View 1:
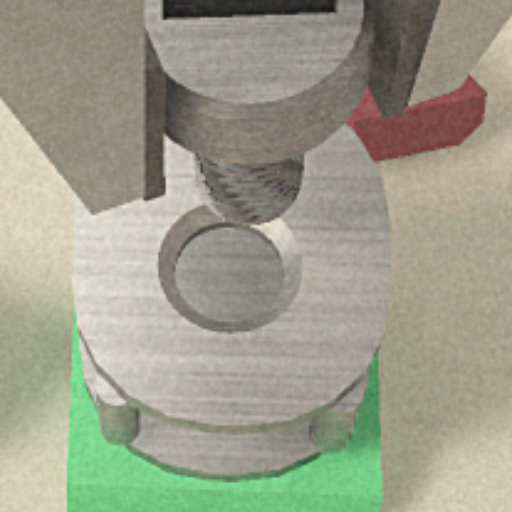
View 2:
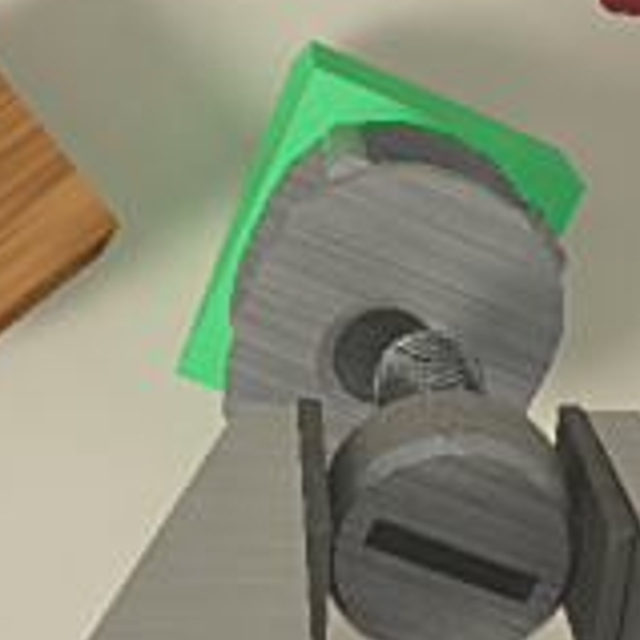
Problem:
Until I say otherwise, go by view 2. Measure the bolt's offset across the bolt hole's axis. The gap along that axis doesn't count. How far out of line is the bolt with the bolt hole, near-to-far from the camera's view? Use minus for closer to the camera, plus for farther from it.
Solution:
-3.0 mm
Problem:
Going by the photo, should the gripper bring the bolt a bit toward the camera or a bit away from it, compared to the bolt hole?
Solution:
A bit away from the camera, 3.0 mm.
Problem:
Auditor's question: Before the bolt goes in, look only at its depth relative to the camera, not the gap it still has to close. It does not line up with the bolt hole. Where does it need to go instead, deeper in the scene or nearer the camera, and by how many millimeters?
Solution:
Deeper in the scene, 3.0 mm
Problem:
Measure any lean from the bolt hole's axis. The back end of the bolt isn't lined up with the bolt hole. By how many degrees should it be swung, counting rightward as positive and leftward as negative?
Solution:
+3°
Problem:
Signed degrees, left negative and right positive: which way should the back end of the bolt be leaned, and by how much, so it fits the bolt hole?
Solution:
+3°
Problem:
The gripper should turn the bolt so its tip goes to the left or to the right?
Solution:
So the tip goes to the left.
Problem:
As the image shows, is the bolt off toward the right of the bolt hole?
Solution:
Yes
